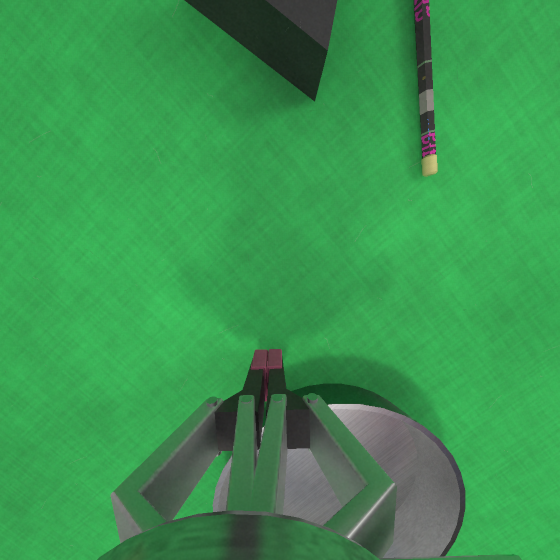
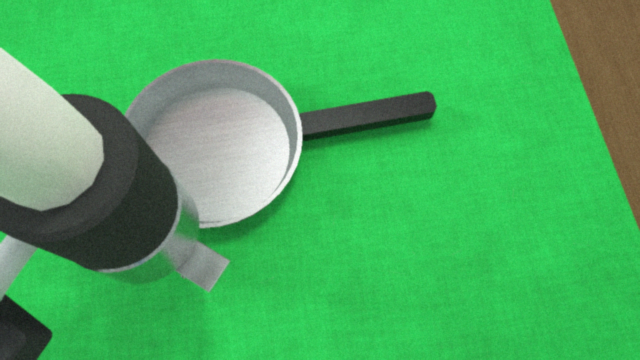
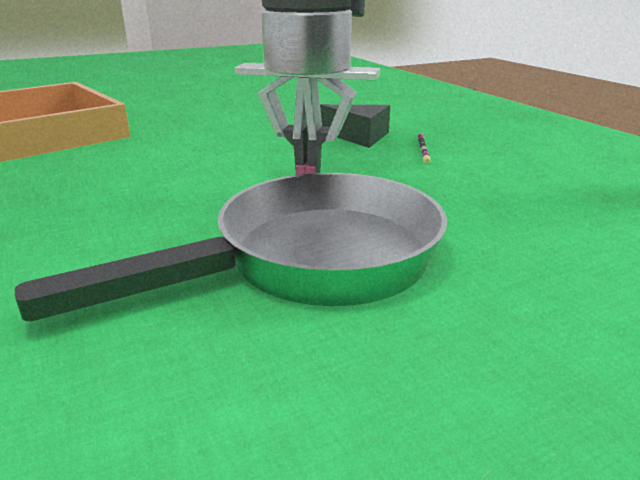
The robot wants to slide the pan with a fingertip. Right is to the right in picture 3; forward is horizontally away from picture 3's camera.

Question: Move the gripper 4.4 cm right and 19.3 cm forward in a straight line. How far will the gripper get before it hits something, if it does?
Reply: About 16.7 cm
